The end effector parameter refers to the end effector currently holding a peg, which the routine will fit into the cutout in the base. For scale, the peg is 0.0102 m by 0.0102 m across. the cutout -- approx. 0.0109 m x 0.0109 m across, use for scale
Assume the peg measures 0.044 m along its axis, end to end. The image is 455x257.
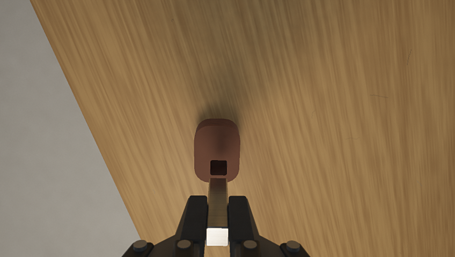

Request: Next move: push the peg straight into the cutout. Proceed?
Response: Yes. It's lined up and straight, so guide it straight in.
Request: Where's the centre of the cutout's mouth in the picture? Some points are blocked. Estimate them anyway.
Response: (218, 167)
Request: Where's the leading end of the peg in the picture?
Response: (218, 185)
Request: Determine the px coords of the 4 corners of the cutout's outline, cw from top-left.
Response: (210, 160), (227, 160), (226, 175), (210, 175)
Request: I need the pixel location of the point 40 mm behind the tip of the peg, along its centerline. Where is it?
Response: (217, 231)
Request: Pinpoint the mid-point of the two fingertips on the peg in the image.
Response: (217, 207)
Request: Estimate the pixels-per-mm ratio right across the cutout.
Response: 1.6
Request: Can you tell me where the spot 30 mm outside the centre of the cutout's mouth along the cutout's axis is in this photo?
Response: (218, 192)
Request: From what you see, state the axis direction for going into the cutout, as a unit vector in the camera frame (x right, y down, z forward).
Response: [-0.02, -0.32, 0.95]
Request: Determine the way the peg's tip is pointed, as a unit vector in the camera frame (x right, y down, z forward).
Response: [-0.02, -0.32, 0.95]
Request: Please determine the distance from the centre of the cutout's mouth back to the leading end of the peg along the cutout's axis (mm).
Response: 23 mm
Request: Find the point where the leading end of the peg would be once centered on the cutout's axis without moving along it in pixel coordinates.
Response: (218, 186)
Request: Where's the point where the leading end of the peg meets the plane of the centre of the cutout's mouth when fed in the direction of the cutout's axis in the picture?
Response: (218, 167)
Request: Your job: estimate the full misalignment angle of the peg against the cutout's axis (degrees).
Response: 0 deg
